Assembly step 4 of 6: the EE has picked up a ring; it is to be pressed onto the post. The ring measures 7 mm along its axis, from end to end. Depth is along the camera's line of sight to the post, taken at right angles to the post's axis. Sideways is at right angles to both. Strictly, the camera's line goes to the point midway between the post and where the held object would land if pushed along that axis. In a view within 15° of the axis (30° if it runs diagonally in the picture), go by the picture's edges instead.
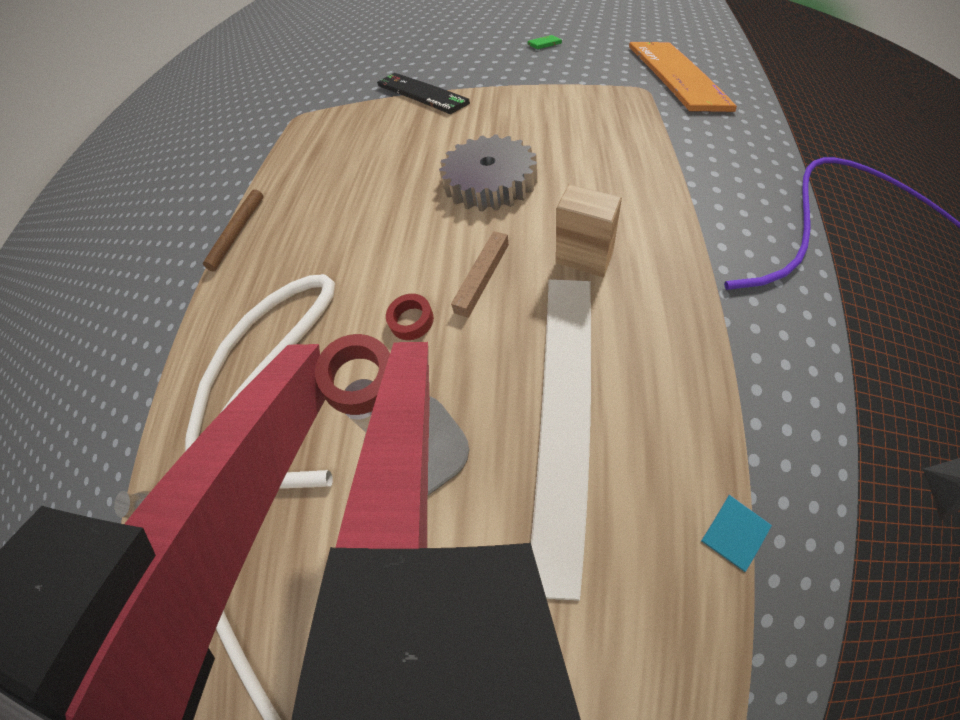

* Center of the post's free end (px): [360, 398]
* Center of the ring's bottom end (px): [357, 380]
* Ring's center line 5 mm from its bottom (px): [354, 371]
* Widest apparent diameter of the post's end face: 43 px
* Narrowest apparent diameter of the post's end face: 37 px
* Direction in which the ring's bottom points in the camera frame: [-0.08, 0.50, 0.86]
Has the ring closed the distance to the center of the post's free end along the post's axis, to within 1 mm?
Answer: No
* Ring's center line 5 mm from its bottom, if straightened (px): [351, 372]
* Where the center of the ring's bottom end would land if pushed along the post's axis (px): [365, 389]
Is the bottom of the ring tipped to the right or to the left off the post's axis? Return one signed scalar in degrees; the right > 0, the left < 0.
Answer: -10
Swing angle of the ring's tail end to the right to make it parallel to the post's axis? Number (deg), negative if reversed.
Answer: -10
